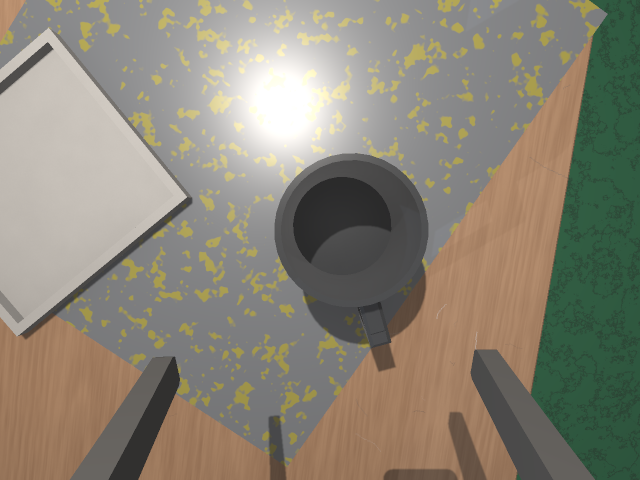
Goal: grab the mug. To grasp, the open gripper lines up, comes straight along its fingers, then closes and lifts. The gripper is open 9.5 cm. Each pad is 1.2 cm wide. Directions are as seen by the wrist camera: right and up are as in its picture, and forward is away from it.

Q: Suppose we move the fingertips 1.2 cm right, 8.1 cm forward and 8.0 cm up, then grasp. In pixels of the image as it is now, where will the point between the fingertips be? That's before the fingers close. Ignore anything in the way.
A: [344, 165]

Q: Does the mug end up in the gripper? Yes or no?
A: No

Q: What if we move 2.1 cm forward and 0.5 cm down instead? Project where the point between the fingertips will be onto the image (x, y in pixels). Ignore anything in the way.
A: [324, 359]

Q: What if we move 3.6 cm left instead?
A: [211, 364]

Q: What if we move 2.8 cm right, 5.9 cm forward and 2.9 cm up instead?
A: [381, 262]

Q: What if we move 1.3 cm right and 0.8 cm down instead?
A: [364, 389]

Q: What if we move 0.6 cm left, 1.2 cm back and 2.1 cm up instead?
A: [304, 305]

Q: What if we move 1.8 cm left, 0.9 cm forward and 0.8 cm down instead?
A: [270, 379]
